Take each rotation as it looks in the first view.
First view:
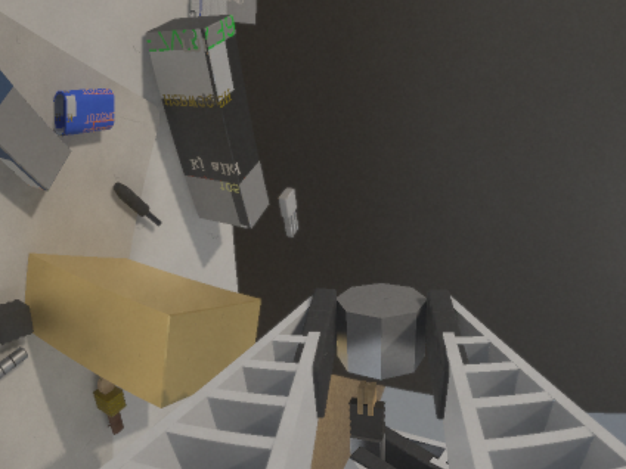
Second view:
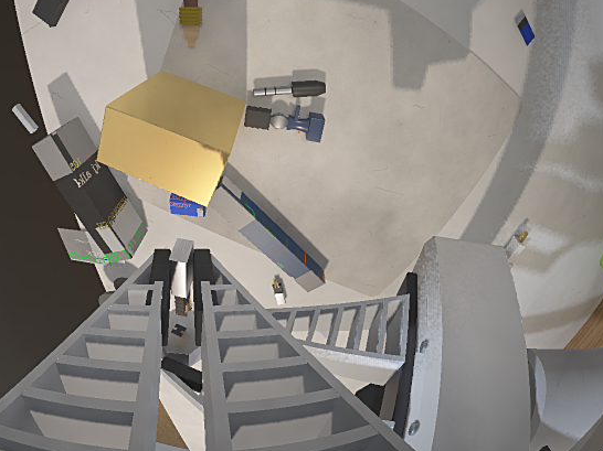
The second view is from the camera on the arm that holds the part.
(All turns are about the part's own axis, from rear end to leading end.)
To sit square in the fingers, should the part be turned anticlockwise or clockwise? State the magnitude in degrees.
Clockwise, 16°
